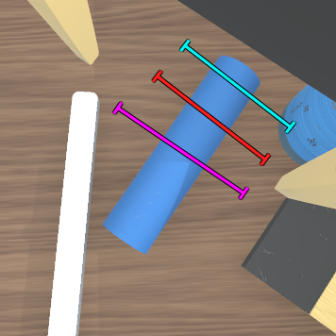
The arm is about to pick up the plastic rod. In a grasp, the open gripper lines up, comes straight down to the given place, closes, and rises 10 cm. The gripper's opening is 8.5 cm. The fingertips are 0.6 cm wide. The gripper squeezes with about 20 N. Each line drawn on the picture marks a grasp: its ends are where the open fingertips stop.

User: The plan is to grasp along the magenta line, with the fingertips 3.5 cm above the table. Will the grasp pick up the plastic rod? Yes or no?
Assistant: No
